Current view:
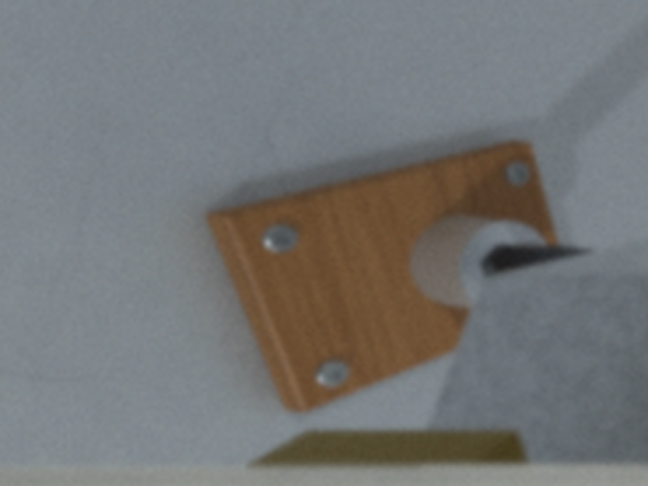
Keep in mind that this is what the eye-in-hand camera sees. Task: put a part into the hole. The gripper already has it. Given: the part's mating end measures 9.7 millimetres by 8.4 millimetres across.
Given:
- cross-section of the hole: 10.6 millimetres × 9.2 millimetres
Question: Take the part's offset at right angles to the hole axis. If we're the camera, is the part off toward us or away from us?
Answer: toward us

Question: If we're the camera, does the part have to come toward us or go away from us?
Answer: away from us

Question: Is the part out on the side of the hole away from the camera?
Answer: No

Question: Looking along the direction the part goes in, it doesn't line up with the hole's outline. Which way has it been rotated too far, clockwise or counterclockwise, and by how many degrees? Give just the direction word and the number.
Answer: counterclockwise 15

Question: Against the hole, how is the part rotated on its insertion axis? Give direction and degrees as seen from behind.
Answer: Anticlockwise 15°

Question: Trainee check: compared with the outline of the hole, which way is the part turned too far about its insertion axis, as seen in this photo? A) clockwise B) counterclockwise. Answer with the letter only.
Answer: B
